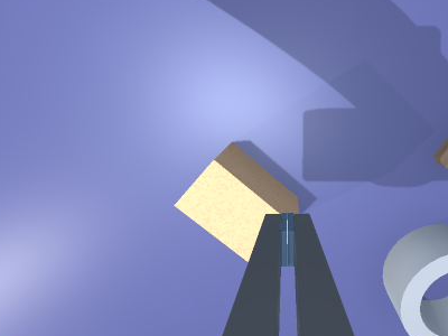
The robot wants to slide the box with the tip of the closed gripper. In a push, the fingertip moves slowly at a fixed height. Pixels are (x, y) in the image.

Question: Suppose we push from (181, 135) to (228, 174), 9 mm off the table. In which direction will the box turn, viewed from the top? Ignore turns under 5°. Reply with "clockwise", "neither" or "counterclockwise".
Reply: neither
